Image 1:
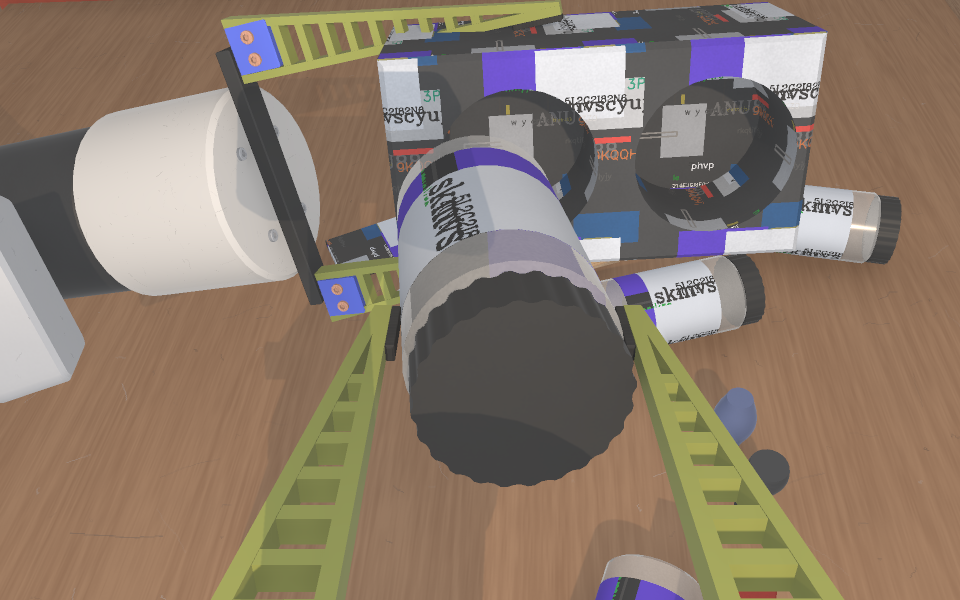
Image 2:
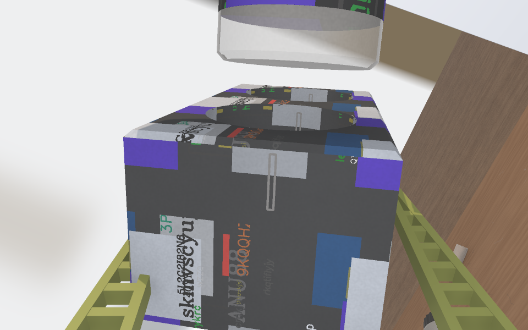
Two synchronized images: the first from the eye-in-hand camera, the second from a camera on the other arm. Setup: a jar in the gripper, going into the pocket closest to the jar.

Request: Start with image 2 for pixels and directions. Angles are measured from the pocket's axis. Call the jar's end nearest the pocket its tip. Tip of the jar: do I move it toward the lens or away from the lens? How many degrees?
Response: Away from the lens, 6°
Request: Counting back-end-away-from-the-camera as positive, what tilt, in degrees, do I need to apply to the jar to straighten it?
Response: -6 degrees
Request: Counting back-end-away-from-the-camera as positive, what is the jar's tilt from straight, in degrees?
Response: 6 degrees
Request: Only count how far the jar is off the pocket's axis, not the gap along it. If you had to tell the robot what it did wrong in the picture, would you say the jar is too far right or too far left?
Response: I'd say it's too far right.
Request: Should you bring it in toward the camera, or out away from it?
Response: Out away from it
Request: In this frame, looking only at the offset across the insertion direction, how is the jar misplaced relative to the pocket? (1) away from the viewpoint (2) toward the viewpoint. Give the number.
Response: 2
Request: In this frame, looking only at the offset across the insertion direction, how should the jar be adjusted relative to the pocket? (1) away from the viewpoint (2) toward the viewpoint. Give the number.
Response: 1
